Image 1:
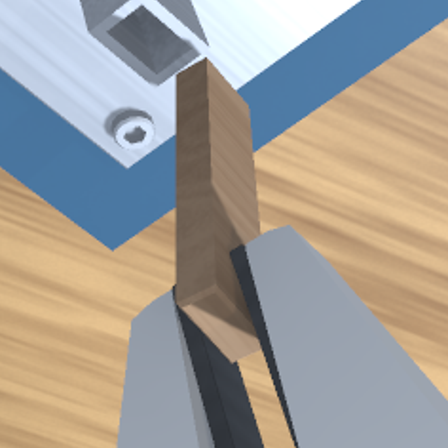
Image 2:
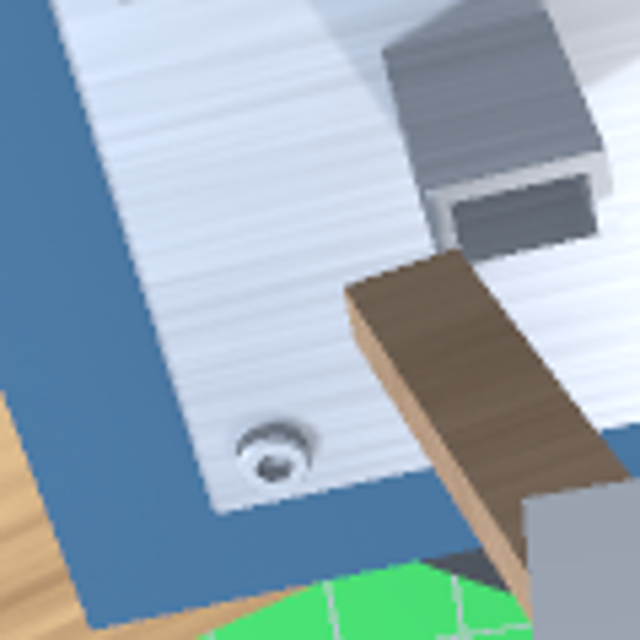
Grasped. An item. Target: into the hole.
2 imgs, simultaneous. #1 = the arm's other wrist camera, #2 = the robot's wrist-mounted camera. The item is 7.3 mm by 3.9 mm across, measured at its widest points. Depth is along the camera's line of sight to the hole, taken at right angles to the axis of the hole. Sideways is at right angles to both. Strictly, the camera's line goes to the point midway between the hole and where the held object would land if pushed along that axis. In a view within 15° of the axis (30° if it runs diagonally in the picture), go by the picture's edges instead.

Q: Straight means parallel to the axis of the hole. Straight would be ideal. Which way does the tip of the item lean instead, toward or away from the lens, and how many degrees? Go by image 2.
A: Away from the lens, 6°
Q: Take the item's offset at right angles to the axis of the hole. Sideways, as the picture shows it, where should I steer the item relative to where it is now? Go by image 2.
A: Further right
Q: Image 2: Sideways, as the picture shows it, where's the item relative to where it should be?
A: Too far left
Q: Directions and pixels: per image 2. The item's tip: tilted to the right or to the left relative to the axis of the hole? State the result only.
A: left
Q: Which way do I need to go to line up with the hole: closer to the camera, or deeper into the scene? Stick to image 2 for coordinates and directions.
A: Closer to the camera.
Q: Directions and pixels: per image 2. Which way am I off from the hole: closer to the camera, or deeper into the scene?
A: Deeper into the scene.
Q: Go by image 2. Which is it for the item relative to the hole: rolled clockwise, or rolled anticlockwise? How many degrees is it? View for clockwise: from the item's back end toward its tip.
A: 3° clockwise
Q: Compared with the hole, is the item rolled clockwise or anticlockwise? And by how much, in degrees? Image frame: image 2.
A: 3° clockwise
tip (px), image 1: (212, 88)
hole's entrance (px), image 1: (149, 40)
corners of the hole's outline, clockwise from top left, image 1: (106, 32), (142, 4), (192, 48), (156, 74)
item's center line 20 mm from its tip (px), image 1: (218, 220)
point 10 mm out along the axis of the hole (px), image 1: (171, 105)
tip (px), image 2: (402, 290)
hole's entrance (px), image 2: (524, 219)
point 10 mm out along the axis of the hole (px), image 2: (567, 339)
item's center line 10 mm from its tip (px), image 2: (471, 389)
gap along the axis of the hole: 2.2 mm
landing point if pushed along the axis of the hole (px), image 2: (396, 266)
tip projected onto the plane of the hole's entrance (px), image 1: (207, 74)
